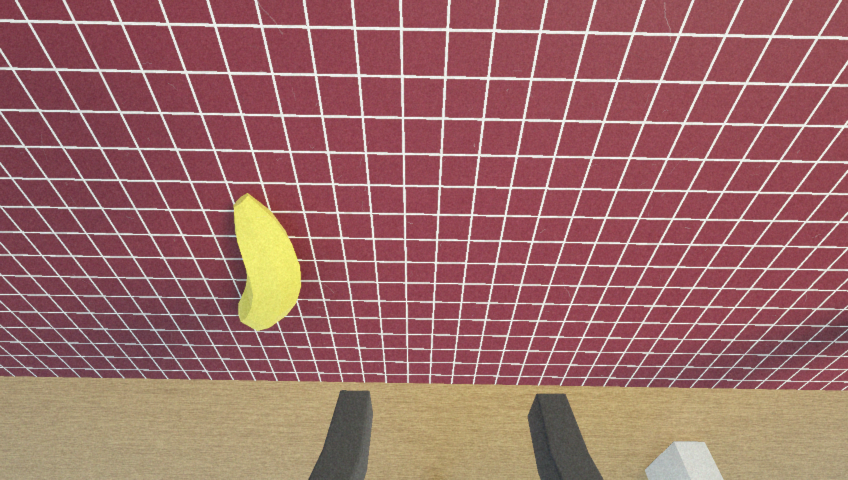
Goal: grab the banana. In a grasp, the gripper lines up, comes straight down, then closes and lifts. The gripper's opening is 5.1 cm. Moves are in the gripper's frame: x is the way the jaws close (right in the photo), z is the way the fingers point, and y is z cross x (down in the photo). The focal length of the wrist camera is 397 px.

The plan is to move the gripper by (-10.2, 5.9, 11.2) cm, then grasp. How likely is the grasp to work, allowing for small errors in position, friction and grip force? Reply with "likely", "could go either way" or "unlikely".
could go either way

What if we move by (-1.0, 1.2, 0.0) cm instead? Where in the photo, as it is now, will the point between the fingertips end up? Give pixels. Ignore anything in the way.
(420, 420)

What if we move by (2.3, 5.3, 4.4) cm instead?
(487, 369)

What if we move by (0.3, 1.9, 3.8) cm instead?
(451, 339)

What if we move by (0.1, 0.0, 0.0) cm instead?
(453, 404)

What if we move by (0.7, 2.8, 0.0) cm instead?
(465, 441)

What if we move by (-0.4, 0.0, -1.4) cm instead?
(441, 451)

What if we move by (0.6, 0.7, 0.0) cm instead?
(467, 414)

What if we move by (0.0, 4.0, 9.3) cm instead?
(440, 277)
